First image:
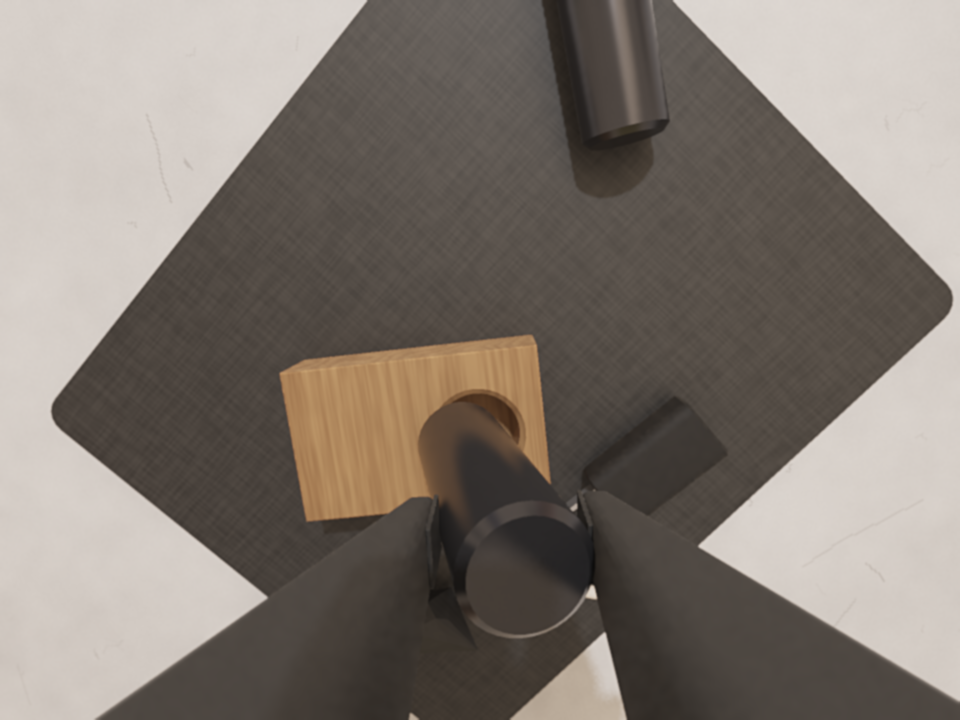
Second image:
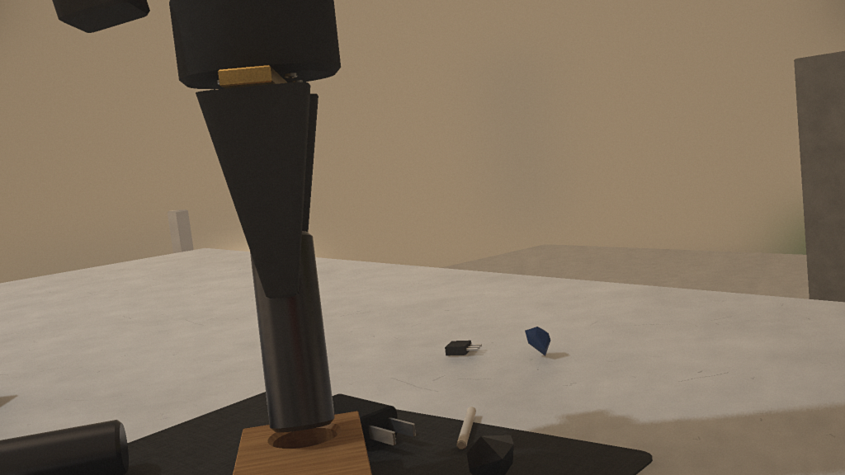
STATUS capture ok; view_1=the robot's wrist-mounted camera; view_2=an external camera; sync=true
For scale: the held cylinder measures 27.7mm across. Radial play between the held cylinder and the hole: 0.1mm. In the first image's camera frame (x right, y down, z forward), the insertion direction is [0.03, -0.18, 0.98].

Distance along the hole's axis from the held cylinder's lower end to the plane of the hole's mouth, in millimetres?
5.3 mm
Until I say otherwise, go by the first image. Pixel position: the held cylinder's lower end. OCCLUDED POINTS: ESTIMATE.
(459, 441)
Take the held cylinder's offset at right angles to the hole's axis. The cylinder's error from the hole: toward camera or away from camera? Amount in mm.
Away from camera, 1.5 mm.
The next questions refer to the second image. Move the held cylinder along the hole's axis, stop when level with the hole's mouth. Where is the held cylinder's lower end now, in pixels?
(304, 439)
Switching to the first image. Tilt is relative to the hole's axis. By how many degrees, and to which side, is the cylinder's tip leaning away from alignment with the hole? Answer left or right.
12 degrees, left
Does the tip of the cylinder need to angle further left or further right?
Further right
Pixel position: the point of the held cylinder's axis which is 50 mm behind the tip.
(491, 503)
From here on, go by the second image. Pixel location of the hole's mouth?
(304, 434)
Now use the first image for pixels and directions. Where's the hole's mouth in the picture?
(478, 435)
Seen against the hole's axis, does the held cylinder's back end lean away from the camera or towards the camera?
towards
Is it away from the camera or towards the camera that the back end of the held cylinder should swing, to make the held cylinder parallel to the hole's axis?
away
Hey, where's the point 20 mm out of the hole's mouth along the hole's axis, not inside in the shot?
(476, 455)
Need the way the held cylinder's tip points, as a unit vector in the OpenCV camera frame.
[-0.19, -0.16, 0.97]
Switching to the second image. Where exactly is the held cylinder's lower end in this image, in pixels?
(302, 427)
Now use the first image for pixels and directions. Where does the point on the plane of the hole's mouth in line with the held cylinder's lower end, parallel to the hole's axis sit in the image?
(460, 436)
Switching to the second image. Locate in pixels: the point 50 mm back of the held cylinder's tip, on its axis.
(289, 310)
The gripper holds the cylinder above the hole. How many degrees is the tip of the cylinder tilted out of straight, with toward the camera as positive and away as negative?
+13°
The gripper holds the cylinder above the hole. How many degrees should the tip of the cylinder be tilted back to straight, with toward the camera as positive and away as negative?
-13°
